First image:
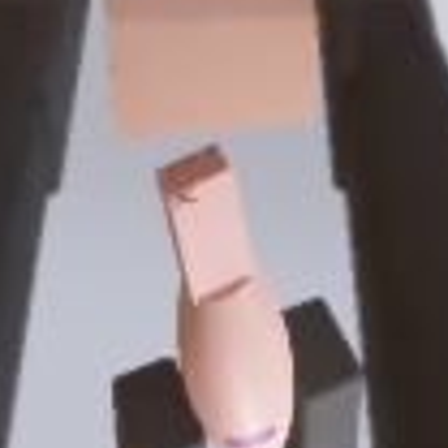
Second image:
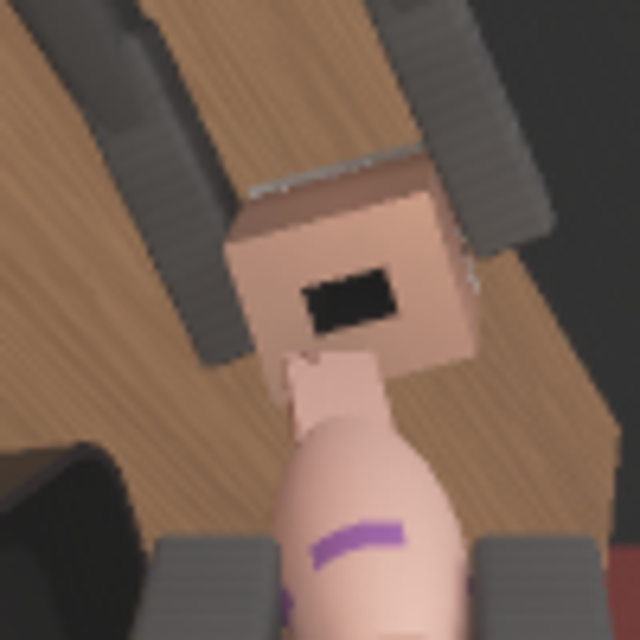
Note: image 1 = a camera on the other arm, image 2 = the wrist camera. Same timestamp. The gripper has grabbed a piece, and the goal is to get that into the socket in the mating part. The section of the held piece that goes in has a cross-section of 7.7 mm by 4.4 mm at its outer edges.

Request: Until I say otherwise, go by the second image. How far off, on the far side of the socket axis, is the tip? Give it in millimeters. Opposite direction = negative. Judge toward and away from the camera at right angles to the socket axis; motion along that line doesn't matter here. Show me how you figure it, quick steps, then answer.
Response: The second image: tip at (329, 373), socket at (350, 301)
The first image: tip at (193, 169), socket at (205, 73)
Let g be the gap along the axis, d the offset away from the second image's camera, and s the offset to the right in the second image
s ≈ -0.3 mm
In the second image it looks 6.7 mm out along the axis: 0.3 g + 0.95 d = 6.7
In the first image it looks 10.2 mm out along the axis: 0.77 g - 0.53 d - 0.37 s = 10.2
Solving: g = 14.8 mm, d = 2.4 mm
Answer: 2.4
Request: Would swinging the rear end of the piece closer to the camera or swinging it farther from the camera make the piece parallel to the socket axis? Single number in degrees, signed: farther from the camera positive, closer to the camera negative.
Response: -1
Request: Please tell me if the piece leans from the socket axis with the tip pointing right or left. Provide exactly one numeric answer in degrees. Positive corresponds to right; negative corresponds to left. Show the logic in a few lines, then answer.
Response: Tip at (329, 373)
30 mm back along its center line: (361, 523)
If it were straight, that would be at (297, 506)
The difference has a component of 66.3 px right
At about 13.45 px/mm, that's 66.3 / 13.45 = 4.9 mm
Its rear end leans asin(4.9 / 30) = 9° that way, so its tip points left
Answer: -9
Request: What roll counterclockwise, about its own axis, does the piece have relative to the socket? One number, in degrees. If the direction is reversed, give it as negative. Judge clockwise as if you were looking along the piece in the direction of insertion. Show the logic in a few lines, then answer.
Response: Across its tip, its midline runs from (285, 375) to (372, 371)
Matched to the socket, that would run from (287, 386) to (371, 360)
So it's rolled about 16° clockwise
Answer: -16
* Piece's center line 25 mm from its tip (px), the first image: (224, 308)
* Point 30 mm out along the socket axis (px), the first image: (210, 281)
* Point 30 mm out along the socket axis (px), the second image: (324, 409)
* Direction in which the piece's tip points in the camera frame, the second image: [-0.13, -0.35, 0.93]
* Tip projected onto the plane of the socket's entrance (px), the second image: (341, 323)
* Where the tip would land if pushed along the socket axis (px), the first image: (190, 63)
